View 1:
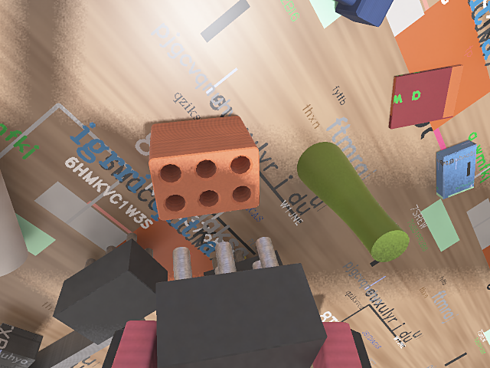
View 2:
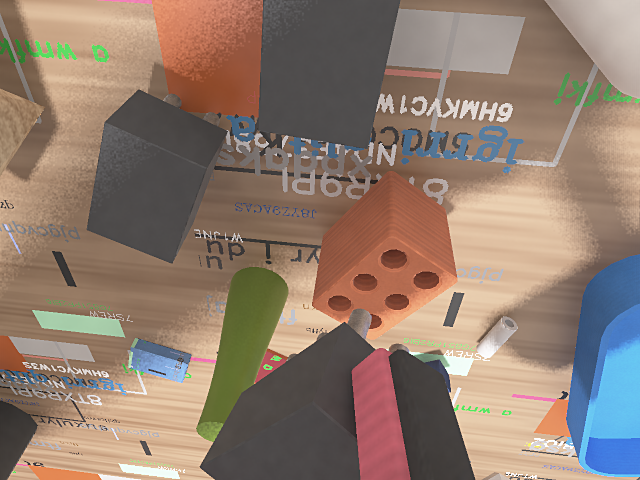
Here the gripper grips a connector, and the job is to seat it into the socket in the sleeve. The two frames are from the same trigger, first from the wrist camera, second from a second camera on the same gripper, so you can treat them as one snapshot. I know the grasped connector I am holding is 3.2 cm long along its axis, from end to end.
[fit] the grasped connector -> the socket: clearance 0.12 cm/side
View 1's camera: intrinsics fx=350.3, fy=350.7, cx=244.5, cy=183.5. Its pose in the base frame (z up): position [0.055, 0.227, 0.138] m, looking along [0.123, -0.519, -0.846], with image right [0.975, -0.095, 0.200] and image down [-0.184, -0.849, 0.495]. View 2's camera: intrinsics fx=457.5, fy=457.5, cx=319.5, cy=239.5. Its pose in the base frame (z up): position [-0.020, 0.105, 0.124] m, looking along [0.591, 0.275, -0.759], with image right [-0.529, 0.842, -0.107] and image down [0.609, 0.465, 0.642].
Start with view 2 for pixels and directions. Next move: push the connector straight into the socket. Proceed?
No. Tilt the connector's tail end 11° right and 9° away from the camera, pivoting on its leading end. Twist it 3° counterclockwise, as seen from its tail end. Move the connector 9 mm right and 6 mm away from the camera. Then slide it straight in.

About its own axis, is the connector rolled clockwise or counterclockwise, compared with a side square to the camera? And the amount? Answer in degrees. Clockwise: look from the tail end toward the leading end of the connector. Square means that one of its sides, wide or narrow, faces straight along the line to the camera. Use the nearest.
28° clockwise

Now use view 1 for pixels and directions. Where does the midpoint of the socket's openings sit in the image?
[207, 185]

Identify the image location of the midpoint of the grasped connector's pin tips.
[222, 258]

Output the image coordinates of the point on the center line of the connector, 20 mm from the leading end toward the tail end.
[234, 322]

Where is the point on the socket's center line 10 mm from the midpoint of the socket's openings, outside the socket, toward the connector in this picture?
[211, 200]

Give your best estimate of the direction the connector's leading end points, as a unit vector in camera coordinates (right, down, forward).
[-0.19, -0.69, 0.69]

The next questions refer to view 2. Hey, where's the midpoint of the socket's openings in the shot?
[381, 294]

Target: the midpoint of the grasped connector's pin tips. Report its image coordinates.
[345, 356]

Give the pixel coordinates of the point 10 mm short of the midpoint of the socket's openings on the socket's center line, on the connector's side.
[381, 321]

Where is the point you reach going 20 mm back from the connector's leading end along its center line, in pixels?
[320, 425]

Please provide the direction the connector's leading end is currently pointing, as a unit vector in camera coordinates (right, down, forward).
[0.30, -0.49, 0.82]

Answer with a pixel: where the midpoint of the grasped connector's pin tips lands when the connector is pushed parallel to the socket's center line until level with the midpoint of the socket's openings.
[351, 278]

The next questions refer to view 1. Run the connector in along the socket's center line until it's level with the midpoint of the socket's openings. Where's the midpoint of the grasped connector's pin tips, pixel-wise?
[212, 209]

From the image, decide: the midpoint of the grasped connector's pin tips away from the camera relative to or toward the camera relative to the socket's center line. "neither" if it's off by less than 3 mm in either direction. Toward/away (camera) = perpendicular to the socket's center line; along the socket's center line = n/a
Away
